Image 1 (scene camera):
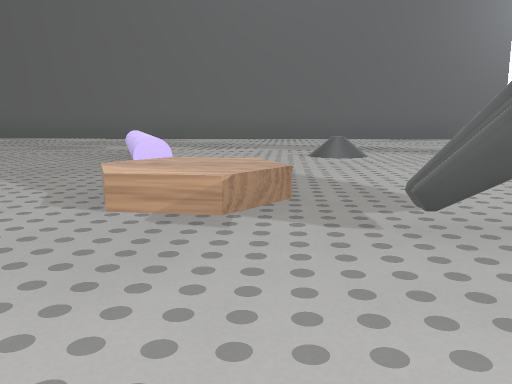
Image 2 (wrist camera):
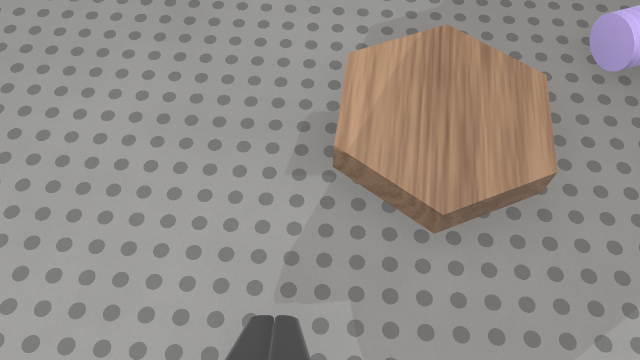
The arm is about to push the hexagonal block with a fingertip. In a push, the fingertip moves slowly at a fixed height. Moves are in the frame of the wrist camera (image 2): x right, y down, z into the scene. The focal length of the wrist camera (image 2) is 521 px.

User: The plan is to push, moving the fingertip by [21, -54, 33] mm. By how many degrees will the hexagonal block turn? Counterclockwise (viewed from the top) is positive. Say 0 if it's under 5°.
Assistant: -16

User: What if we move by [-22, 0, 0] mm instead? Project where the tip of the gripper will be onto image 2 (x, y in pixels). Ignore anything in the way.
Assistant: [186, 325]
